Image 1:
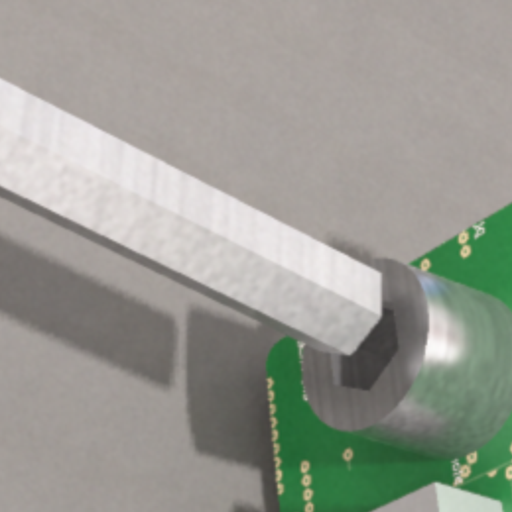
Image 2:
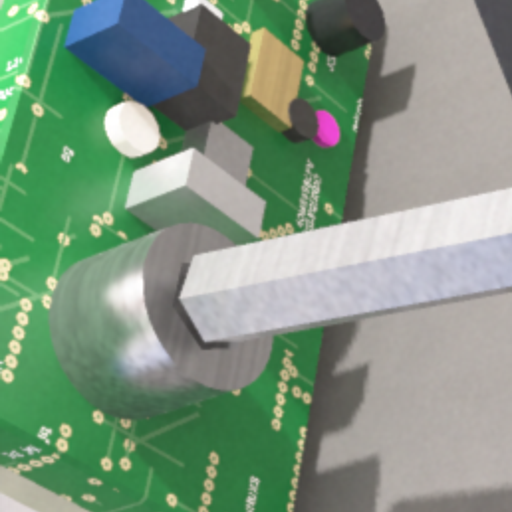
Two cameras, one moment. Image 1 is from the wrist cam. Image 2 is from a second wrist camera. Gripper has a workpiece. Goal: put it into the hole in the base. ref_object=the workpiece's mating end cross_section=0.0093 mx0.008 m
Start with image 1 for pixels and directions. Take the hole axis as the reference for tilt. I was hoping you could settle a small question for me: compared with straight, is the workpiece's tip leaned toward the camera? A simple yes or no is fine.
Yes
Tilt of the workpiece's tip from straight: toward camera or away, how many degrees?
Toward, 5°
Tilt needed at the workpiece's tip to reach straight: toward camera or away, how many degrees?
Away, 5°
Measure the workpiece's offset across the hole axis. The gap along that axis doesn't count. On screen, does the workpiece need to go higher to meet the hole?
No
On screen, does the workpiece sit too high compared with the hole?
Yes
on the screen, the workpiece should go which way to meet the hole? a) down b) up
a
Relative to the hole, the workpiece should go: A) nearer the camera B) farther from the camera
B
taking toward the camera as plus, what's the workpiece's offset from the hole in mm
+0.8 mm
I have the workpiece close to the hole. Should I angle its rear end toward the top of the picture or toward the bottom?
Bottom
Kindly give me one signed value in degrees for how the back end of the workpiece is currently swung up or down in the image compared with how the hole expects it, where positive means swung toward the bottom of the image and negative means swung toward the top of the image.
-6°
